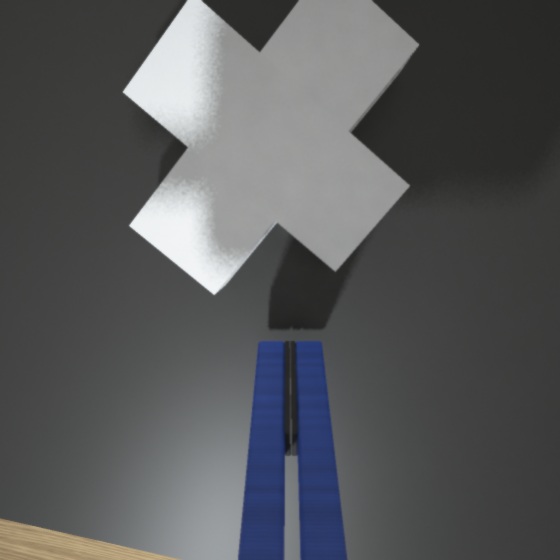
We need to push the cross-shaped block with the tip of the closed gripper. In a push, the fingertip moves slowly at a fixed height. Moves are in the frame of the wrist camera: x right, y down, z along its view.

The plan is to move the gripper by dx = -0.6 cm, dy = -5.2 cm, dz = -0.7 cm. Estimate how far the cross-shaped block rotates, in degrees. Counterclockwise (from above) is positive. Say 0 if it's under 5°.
0
